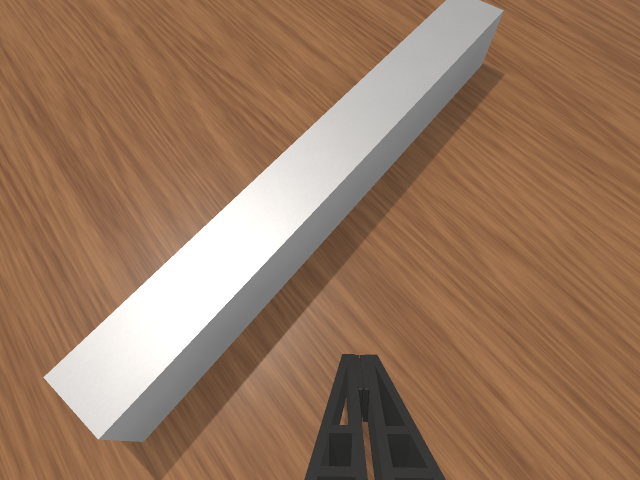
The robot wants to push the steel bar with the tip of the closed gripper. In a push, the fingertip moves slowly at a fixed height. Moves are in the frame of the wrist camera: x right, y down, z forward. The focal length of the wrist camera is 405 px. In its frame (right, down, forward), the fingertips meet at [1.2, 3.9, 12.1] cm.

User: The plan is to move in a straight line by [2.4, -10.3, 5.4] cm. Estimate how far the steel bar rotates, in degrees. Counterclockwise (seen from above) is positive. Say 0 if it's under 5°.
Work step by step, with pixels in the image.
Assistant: The push goes from [359, 370] to [403, 91].
In the image, it goes mostly up.
The center of mass is at [329, 173]. Projected to the push's height, it's at [329, 182].
The push's line passes right of the center of mass.
Pushing up, right of the center of mass, turns it counterclockwise.
Answer: 10

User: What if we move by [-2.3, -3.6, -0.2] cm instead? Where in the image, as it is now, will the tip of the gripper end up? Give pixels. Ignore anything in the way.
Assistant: [282, 249]

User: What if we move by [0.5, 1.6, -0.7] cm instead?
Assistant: [377, 435]

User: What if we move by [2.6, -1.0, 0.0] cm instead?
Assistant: [445, 337]

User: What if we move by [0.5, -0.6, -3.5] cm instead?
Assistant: [400, 395]

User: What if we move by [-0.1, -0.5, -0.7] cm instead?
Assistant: [356, 359]
